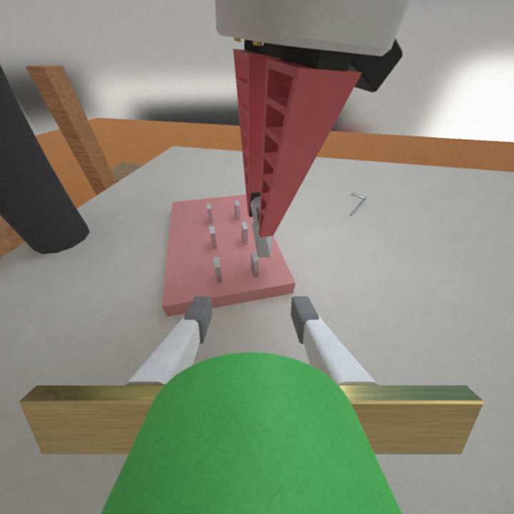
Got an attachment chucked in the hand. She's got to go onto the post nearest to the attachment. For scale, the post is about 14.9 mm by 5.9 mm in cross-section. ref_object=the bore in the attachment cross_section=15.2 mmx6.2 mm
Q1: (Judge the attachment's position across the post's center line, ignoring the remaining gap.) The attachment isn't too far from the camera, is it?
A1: Yes, it is.
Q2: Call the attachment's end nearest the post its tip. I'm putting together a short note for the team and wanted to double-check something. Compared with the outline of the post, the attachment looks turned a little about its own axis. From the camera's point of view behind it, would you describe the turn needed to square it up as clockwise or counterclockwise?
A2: Counterclockwise
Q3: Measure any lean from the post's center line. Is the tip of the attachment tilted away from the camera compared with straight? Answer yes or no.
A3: no
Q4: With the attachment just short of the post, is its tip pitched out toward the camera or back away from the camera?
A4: Out toward the camera
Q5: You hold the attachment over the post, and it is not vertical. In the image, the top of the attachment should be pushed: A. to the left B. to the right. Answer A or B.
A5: B
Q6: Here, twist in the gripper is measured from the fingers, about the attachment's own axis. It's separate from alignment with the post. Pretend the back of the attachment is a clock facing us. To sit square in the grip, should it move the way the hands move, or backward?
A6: It should move backward, 29.5°.
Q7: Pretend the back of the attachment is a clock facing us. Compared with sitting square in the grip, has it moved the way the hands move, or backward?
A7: It has moved the way the hands move, 29.5°.
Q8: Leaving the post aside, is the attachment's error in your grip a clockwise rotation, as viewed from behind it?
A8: Yes
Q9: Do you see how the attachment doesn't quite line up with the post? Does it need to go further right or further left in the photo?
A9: It needs to go further left.
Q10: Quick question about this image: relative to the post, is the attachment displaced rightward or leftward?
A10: It's displaced rightward.
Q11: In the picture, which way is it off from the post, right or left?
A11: right
